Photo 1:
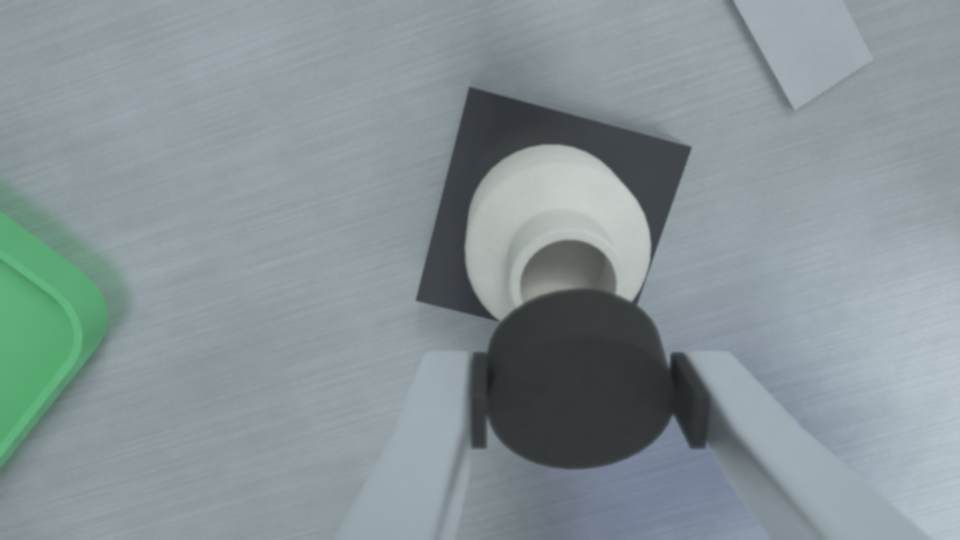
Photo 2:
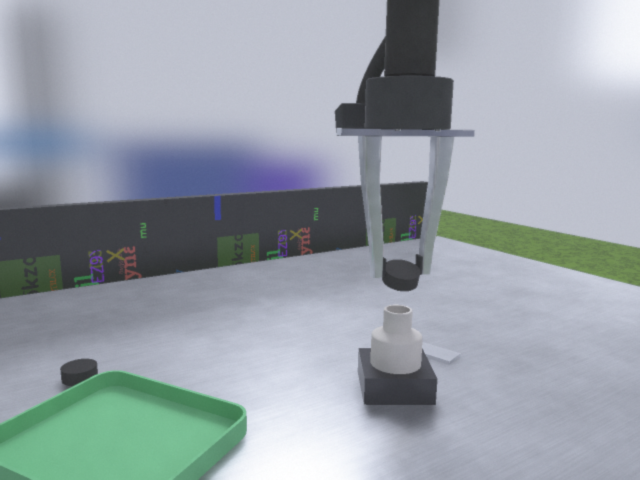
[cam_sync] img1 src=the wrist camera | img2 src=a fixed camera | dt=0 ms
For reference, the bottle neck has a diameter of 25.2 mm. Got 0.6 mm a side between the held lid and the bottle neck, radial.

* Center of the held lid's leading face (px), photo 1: [573, 356]
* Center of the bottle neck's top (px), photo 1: [568, 286]
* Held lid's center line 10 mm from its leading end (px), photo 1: [579, 397]
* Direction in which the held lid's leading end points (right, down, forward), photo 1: [0.00, -0.58, 0.81]
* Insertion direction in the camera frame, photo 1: [0.00, -0.31, 0.95]
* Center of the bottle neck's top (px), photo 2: [398, 309]
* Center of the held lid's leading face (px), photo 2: [399, 281]
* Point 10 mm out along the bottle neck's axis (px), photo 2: [398, 298]
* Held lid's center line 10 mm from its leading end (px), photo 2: [401, 271]
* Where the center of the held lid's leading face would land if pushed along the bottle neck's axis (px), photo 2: [398, 310]
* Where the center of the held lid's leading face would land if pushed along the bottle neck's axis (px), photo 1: [559, 304]
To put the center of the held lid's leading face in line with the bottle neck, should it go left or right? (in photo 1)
Right
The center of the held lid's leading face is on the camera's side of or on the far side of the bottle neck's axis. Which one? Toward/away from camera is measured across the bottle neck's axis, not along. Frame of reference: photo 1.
Far side
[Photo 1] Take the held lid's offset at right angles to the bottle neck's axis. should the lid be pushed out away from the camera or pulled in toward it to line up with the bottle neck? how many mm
pulled in toward the camera, 3.4 mm
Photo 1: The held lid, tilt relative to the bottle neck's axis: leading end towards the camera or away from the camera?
Towards
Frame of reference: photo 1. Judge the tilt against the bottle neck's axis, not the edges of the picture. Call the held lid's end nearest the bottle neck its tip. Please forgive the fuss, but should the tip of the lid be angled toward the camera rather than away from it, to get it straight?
No
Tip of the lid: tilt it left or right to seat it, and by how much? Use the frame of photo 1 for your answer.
Left by 5°
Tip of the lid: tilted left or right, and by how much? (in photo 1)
Right by 5°
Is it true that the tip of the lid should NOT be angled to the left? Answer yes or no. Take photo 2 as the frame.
yes
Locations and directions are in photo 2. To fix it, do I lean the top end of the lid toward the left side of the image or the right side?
Left side
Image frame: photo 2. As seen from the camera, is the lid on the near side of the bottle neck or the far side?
near
